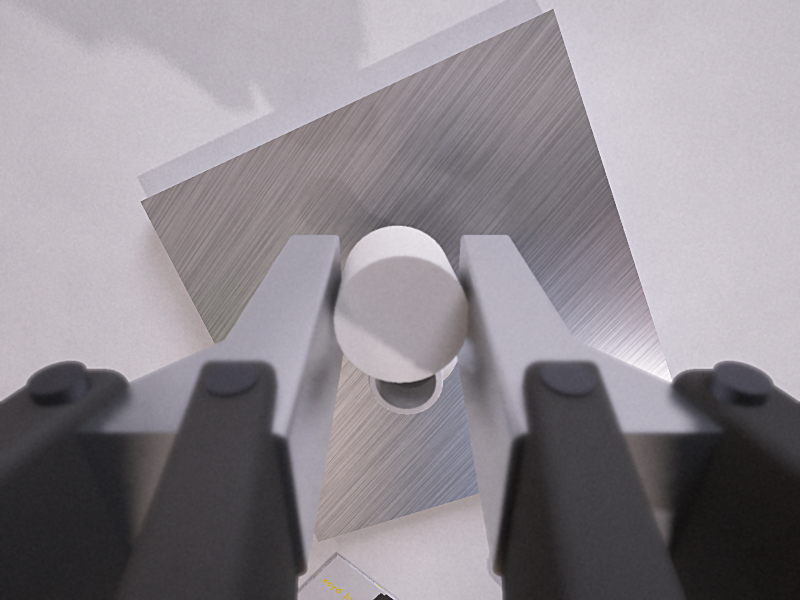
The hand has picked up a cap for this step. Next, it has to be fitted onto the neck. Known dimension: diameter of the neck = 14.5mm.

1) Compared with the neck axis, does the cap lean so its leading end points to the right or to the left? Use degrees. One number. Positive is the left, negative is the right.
+8

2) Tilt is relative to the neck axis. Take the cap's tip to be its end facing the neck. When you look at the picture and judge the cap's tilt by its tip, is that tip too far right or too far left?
The tip is too far left.

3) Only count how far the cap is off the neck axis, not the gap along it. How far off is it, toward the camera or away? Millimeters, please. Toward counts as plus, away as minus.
+20 mm

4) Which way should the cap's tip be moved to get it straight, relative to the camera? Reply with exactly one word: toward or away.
away

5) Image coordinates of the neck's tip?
(405, 381)

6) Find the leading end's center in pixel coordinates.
(397, 278)

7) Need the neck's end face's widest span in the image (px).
75 px

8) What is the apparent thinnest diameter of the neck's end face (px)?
68 px

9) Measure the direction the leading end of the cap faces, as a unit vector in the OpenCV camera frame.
[-0.04, -0.33, 0.94]

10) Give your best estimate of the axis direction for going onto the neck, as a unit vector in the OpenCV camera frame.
[0.09, -0.26, 0.96]

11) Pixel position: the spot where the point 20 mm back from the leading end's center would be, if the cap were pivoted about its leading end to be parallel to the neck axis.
(383, 310)

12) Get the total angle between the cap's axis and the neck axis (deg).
8°
